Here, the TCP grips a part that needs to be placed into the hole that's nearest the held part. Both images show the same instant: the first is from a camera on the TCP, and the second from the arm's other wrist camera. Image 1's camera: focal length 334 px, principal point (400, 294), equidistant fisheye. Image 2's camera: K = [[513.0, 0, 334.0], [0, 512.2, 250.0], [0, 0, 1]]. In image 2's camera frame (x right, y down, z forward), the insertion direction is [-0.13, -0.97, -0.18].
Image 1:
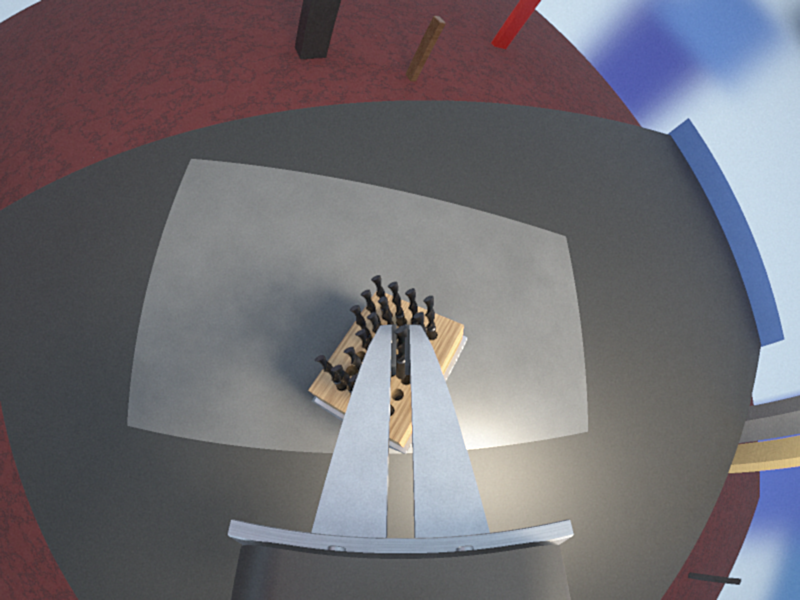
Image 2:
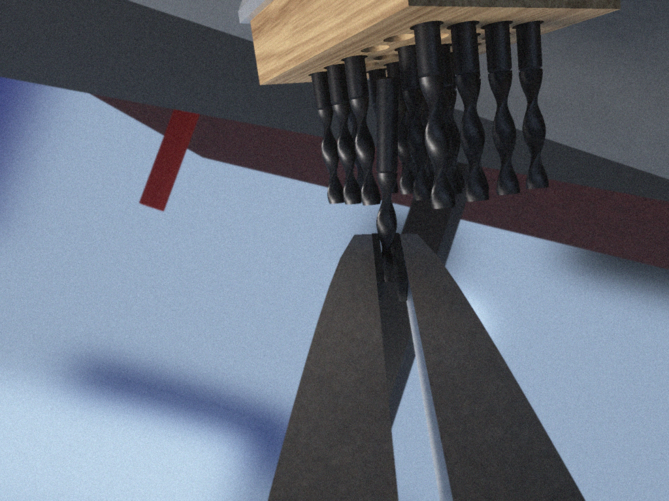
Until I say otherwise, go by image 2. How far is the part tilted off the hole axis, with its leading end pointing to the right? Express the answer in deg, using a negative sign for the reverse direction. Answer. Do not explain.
7
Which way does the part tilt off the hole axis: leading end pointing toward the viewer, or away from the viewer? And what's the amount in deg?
away, 1°
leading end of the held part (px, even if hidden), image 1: (400, 375)
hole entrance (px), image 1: (406, 379)
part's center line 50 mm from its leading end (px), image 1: (400, 339)
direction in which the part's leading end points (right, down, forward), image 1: [0.00, 0.56, 0.83]
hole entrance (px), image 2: (375, 48)
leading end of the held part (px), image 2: (387, 78)
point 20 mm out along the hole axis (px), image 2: (382, 119)
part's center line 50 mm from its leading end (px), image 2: (386, 246)
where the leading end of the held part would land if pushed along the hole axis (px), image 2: (384, 47)
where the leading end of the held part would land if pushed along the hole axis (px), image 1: (402, 379)
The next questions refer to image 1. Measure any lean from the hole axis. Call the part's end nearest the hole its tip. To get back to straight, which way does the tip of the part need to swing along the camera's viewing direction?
Toward the camera
